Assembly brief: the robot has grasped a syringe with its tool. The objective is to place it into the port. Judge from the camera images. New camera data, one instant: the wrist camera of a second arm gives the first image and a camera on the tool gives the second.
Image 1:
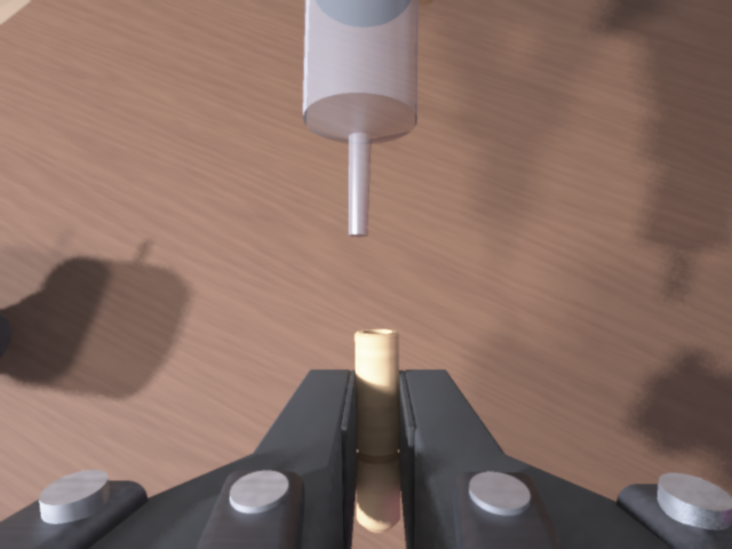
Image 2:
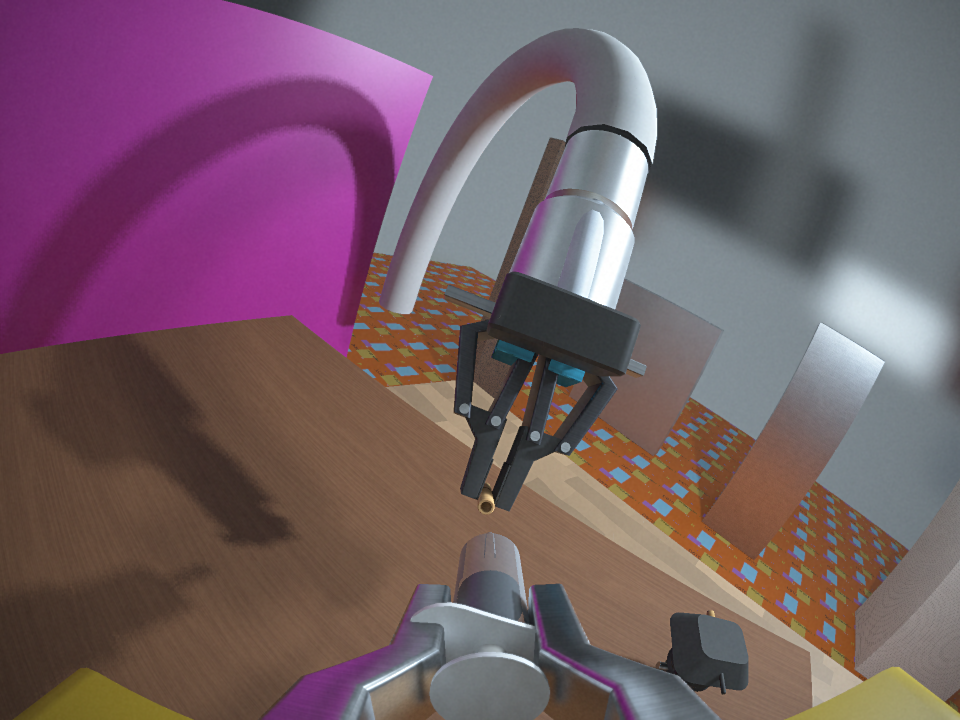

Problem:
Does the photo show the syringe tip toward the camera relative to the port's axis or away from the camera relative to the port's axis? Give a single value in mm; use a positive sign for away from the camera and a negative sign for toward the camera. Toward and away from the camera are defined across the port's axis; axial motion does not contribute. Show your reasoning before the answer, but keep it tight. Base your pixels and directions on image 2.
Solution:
Image 2: leading end at (489, 535), port at (486, 507)
Image 1: leading end at (358, 235), port at (377, 331)
Let g be the gap along the axis, d the offset away from image 2's camera, and s the offset to the right in image 2
s ≈ 0.0 mm
In image 2 it looks 11.8 mm out along the axis: 0.3 g + 0.95 d = 11.8
In image 1 it looks 17.7 mm out along the axis: 0.99 g + 0.12 d - 0.06 s = 17.7
Solving: g = 17.0 mm, d = 7.0 mm
Answer: 7.0

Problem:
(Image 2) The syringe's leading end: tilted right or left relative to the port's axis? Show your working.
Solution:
Leading end at (489, 535)
50 mm back along its center line: (489, 602)
If it were straight, that would be at (497, 594)
The difference has a component of 8.6 px left
At about 3.42 px/mm, that's 8.6 / 3.42 = 2.5 mm
Its rear end leans asin(2.5 / 50) = 3° that way, so its leading end points right
Answer: right

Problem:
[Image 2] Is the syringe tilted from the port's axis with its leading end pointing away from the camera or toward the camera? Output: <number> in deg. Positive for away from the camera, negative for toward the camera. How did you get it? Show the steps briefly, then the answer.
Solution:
If it were straight, the syringe would be seen about 21° from end-on
It's seen about 24° from end-on
Its rear end leans 24 - 21 = 3° away from the camera, so its leading end points toward the camera
Answer: -3
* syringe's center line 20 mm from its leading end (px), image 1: (360, 130)
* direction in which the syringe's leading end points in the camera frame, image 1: [-0.02, 1.00, -0.06]
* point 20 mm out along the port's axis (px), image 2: (488, 522)
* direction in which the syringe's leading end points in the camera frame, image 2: [0.01, 0.00, 1.00]
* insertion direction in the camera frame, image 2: [-0.03, 0.05, 1.00]
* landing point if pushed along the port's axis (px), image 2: (488, 522)
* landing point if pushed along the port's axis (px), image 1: (359, 327)

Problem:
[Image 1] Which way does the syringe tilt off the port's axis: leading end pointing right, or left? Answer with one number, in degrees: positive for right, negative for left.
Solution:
-1

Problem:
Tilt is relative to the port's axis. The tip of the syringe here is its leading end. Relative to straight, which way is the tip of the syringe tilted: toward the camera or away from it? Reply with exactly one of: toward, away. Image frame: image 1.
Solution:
toward

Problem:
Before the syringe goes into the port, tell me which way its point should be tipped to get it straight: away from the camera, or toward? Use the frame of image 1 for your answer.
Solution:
Away
